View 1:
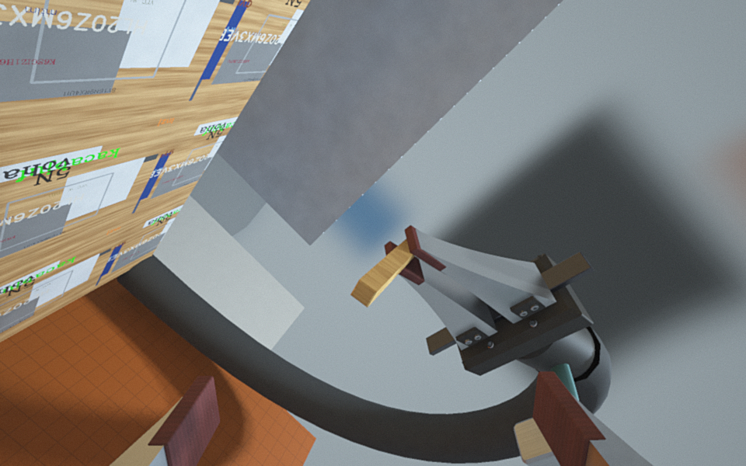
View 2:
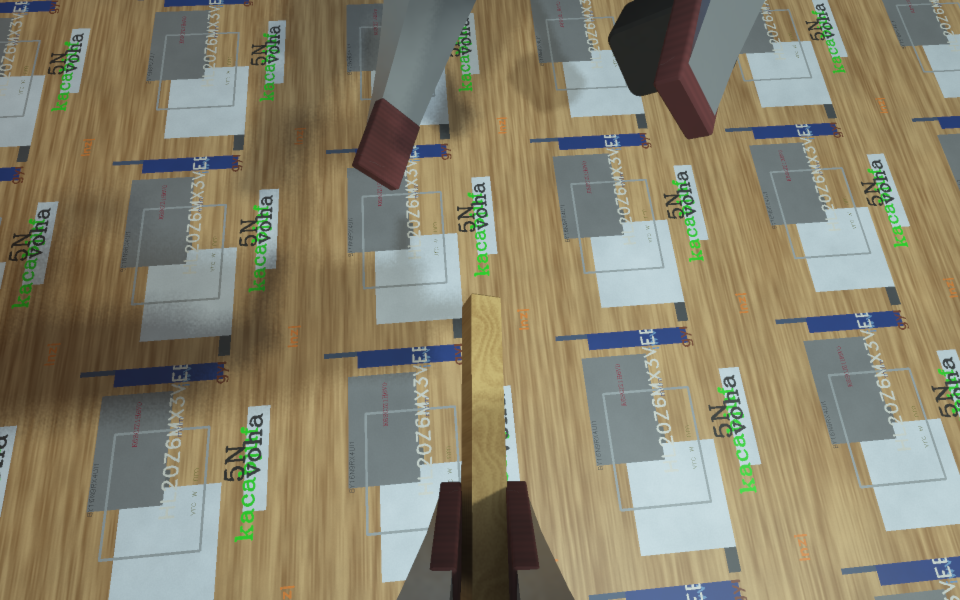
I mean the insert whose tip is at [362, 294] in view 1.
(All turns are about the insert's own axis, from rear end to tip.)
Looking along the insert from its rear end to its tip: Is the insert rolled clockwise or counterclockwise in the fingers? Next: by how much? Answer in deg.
clockwise, 20°

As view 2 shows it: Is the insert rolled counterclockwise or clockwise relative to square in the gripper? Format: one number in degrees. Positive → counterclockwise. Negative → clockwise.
-20

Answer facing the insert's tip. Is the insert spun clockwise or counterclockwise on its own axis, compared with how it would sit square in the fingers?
counterclockwise

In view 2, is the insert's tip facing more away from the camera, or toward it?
away

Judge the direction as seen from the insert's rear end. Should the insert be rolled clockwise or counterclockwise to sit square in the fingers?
counterclockwise
